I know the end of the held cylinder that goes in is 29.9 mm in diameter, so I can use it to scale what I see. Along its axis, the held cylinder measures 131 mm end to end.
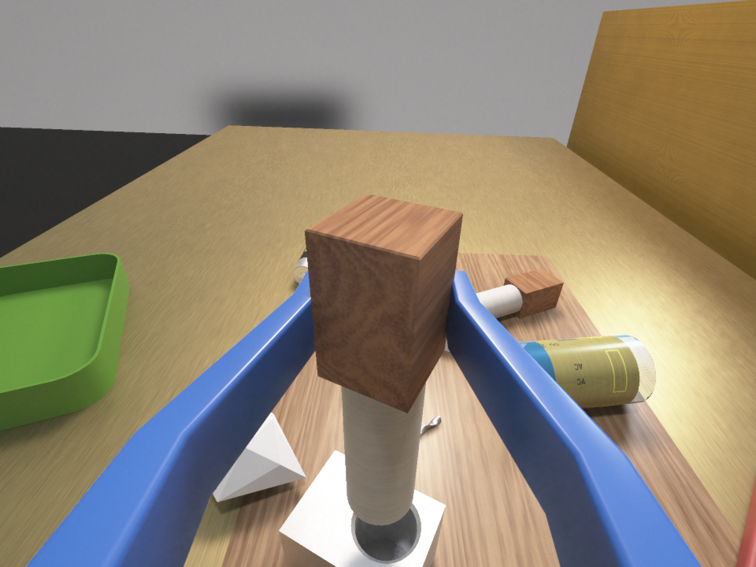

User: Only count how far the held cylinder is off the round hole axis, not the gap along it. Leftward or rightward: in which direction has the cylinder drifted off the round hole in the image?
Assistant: Leftward
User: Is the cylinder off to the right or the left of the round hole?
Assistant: It's off to the left.
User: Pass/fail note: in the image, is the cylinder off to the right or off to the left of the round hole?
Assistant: Off to the left
